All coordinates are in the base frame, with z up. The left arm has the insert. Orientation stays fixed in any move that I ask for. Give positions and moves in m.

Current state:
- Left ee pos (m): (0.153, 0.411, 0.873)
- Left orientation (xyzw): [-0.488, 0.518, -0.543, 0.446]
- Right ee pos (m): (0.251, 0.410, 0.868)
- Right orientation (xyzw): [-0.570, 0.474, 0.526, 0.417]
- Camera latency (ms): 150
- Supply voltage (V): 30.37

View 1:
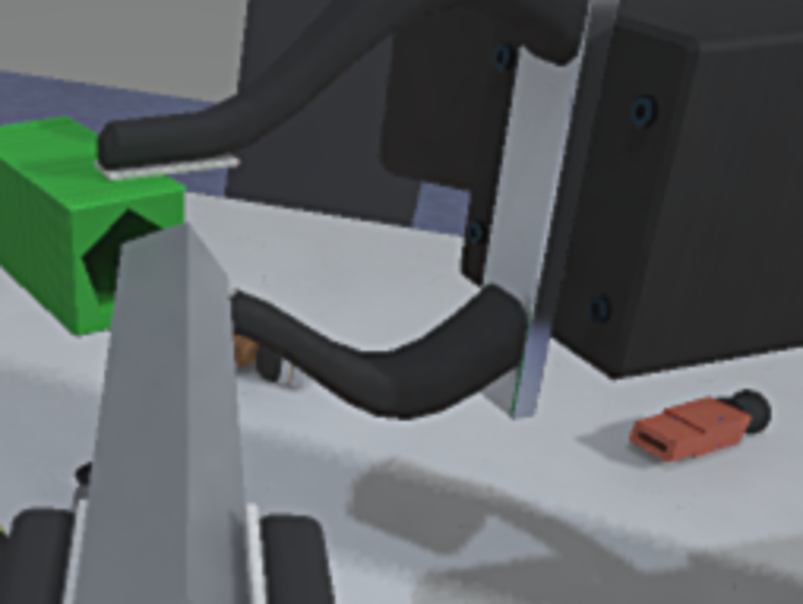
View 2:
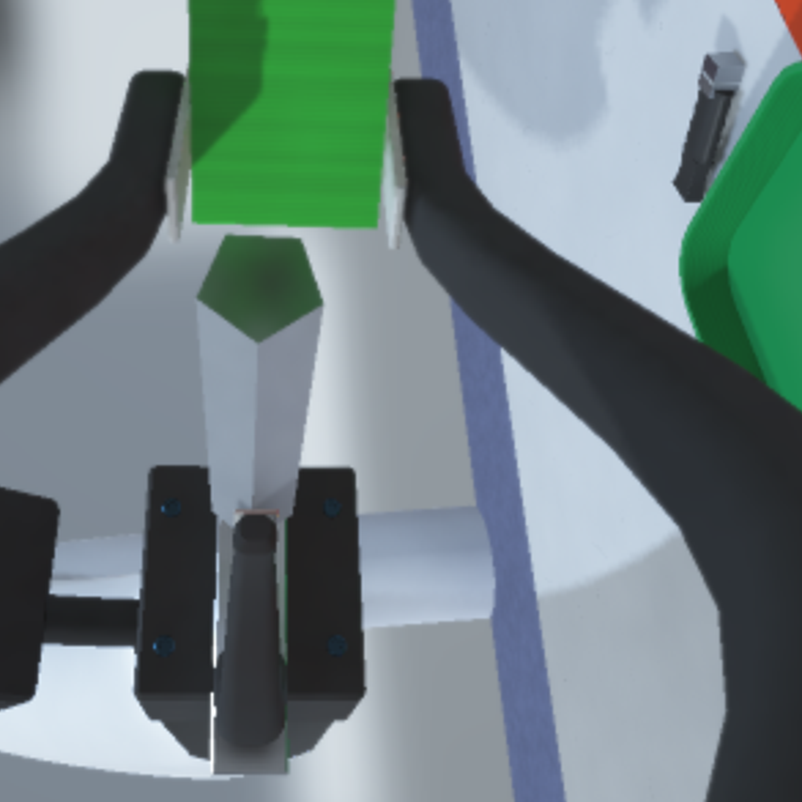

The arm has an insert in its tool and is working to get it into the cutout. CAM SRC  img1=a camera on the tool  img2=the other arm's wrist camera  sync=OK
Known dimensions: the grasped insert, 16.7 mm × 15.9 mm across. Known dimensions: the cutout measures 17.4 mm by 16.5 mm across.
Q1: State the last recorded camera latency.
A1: 150 ms

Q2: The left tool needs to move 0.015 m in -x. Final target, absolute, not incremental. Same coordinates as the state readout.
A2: (0.138, 0.411, 0.873)
